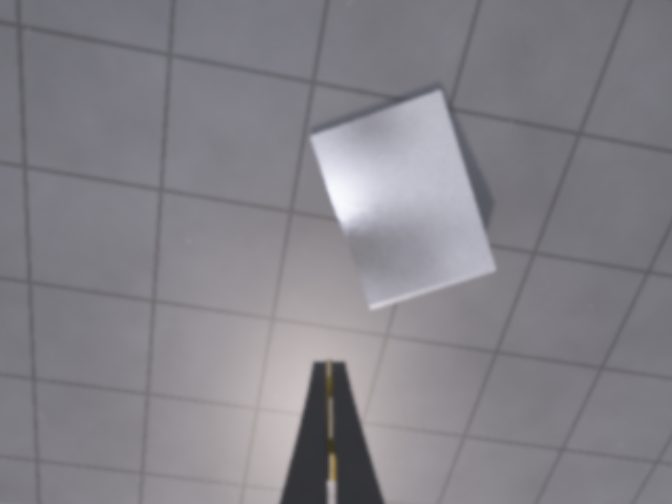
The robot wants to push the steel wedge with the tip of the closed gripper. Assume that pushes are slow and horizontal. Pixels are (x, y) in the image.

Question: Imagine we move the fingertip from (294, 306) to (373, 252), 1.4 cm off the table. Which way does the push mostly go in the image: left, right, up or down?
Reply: right

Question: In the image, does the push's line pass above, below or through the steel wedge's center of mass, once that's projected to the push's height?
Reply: Through it

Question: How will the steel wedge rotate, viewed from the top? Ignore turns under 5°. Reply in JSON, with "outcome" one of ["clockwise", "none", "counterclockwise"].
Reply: {"outcome": "none"}
